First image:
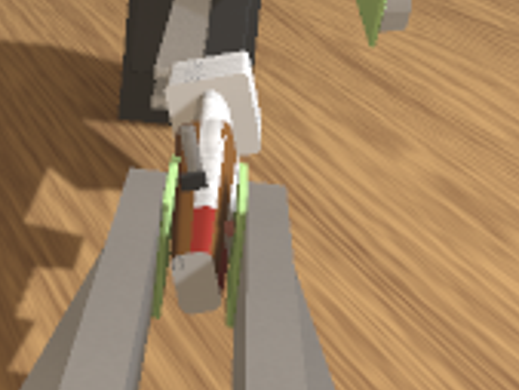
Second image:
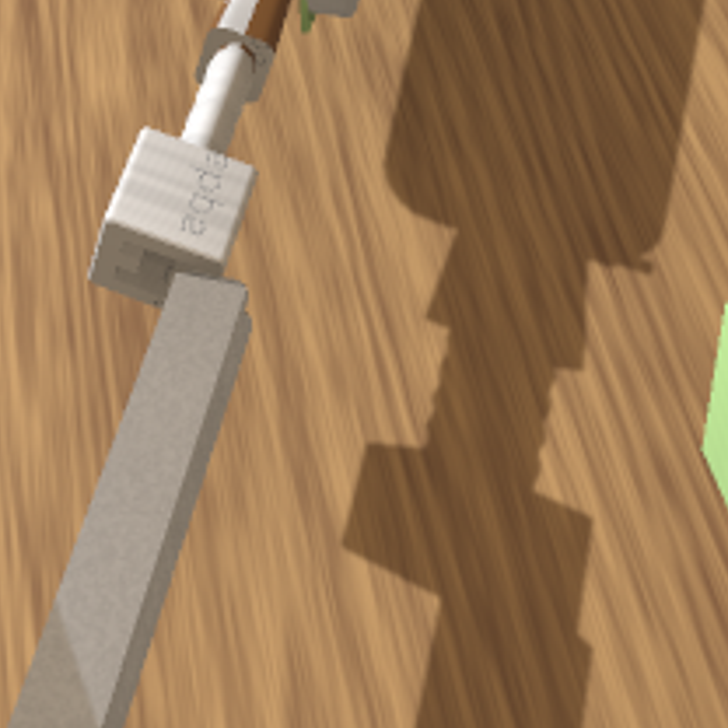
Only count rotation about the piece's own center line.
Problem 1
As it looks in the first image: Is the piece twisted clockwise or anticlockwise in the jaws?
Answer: Anticlockwise
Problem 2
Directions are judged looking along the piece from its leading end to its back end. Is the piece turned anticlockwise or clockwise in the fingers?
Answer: Clockwise
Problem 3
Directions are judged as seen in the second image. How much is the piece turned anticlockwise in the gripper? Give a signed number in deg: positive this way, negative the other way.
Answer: -16.7
